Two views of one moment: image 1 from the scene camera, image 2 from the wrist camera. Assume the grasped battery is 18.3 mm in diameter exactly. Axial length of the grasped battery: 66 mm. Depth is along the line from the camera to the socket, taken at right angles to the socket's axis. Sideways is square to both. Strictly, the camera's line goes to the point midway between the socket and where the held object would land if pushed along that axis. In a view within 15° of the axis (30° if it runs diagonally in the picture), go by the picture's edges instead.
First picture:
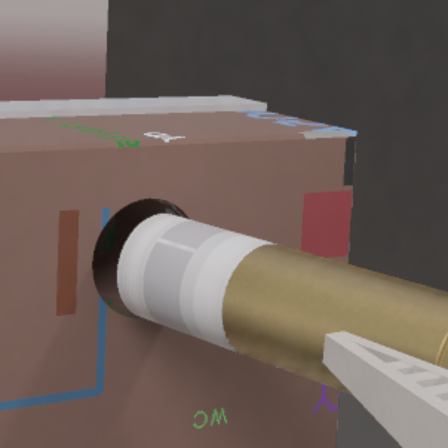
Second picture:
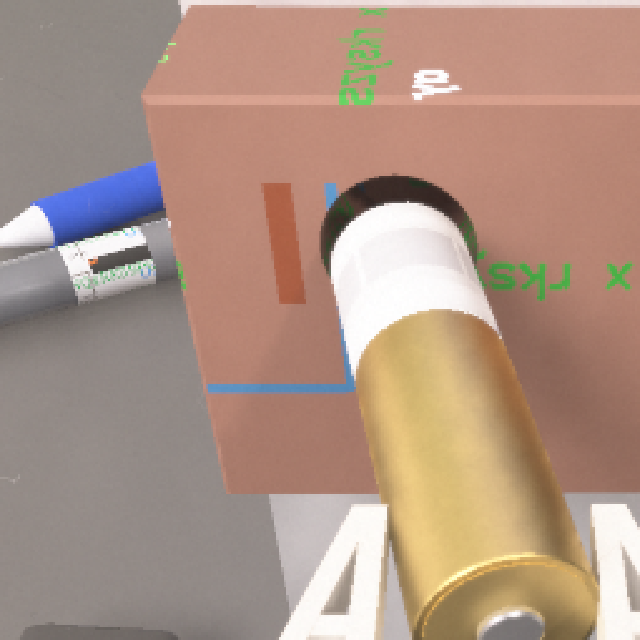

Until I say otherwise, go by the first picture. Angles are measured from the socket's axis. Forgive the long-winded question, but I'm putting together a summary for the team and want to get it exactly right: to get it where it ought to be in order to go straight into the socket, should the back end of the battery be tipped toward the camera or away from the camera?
Toward
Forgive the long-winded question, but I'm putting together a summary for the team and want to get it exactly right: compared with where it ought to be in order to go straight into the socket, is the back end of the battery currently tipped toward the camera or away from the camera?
Away
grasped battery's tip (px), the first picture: (156, 265)
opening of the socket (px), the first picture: (146, 258)
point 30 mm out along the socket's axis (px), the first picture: (243, 300)
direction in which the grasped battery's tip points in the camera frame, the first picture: [-0.68, -0.17, 0.71]
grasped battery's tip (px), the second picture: (399, 264)
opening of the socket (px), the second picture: (399, 249)
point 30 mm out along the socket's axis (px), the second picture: (384, 380)
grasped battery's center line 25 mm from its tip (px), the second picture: (432, 374)
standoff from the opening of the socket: 3 mm
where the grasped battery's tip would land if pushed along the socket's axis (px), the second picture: (400, 252)
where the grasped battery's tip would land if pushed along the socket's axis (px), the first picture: (147, 261)
